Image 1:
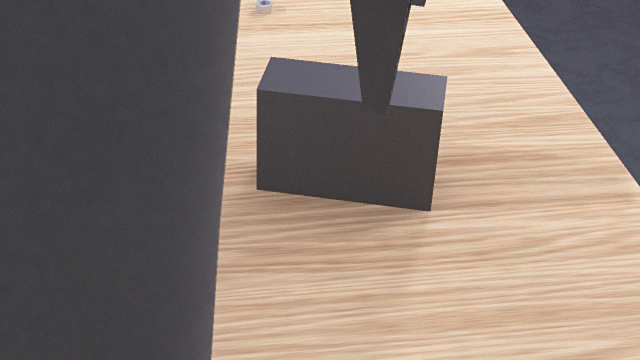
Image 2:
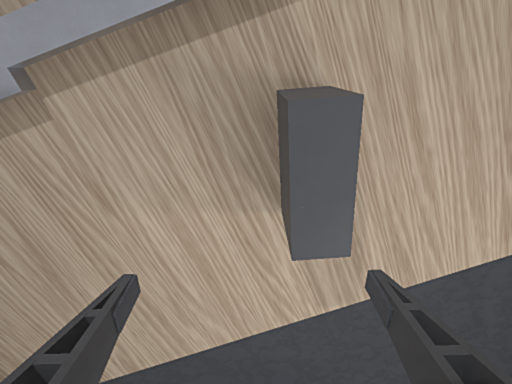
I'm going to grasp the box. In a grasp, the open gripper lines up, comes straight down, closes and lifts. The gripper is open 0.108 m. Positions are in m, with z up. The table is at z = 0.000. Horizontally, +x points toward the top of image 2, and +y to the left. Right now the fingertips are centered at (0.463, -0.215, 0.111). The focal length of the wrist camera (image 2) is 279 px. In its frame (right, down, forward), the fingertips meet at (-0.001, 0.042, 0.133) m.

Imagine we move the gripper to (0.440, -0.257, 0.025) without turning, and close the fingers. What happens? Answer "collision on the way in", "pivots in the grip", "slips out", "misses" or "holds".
holds
